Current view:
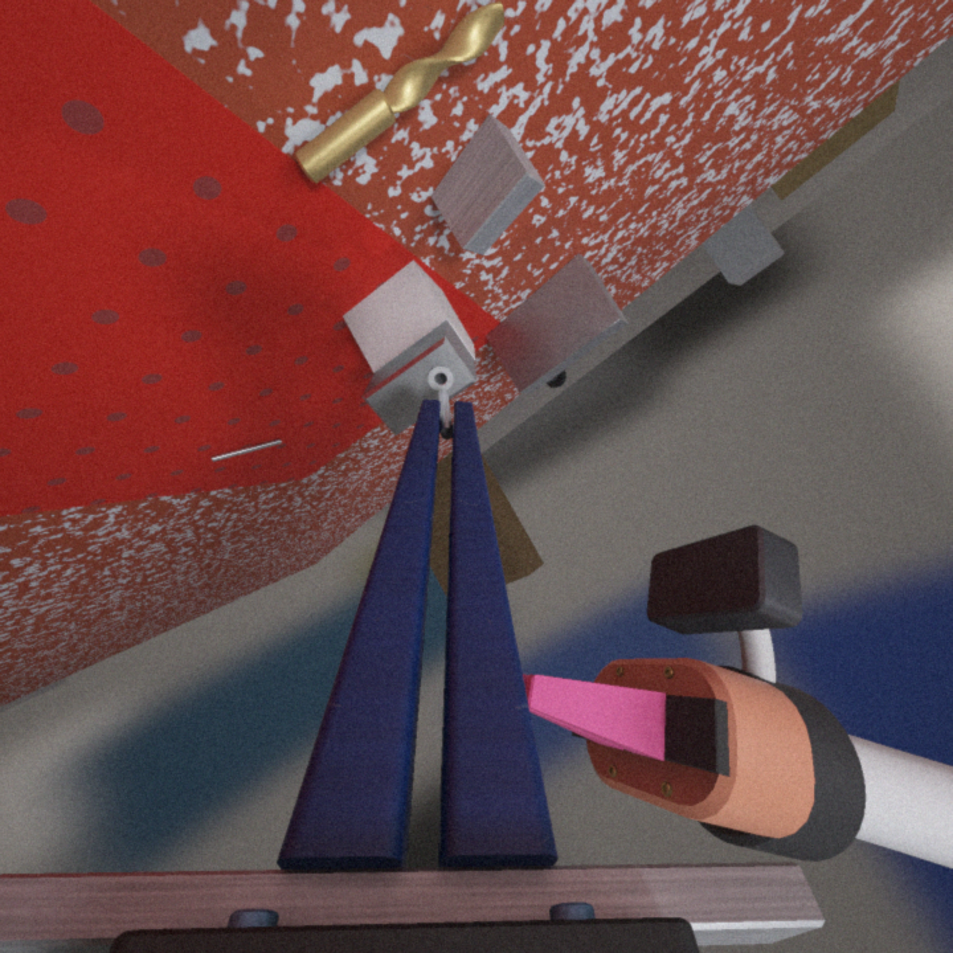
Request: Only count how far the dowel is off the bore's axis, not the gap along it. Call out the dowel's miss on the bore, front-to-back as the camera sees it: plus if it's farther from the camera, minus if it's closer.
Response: +3 mm
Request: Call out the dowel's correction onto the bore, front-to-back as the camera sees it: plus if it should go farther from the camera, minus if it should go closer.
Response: -3 mm
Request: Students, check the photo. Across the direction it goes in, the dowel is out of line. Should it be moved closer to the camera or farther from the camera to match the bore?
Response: Closer
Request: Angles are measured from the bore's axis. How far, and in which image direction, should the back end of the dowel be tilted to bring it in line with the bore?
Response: 2.9° to the left
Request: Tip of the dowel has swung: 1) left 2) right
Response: 1
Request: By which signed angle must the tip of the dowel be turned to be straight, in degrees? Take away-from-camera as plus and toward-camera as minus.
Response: -4.8°
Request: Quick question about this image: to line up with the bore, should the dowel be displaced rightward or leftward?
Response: It should be displaced leftward.
